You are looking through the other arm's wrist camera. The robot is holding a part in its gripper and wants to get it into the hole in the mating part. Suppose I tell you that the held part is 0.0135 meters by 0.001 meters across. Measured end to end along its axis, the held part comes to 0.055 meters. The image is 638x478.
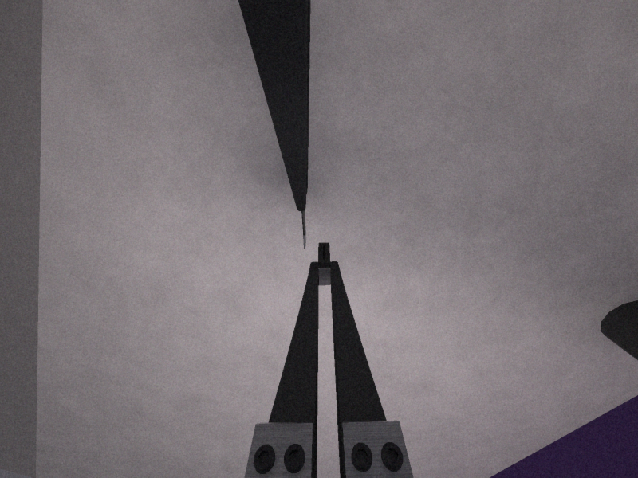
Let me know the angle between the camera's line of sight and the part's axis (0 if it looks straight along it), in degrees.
59°
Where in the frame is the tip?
(305, 243)
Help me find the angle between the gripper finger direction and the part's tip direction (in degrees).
8°
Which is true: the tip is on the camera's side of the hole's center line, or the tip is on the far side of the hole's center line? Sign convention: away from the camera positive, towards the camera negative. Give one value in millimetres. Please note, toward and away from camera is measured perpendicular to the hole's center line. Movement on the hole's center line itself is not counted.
6.1
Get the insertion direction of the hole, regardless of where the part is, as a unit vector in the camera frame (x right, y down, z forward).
[0.02, 0.80, 0.61]
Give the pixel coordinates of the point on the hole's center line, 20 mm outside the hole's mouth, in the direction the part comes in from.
(323, 228)
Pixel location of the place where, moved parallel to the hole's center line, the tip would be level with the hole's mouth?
(305, 247)
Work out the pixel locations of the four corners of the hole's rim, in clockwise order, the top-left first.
(322, 245), (325, 245), (325, 259), (322, 259)
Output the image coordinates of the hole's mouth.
(324, 252)
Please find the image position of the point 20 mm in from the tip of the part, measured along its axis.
(303, 217)
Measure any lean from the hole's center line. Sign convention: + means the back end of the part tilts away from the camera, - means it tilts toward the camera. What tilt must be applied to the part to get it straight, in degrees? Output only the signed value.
-8
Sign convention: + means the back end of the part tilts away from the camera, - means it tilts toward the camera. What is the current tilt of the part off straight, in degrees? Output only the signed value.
+8
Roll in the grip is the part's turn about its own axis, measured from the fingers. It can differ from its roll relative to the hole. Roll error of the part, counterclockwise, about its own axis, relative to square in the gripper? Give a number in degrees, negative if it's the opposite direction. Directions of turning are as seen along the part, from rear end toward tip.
0
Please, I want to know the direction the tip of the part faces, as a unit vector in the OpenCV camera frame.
[0.02, 0.87, 0.49]
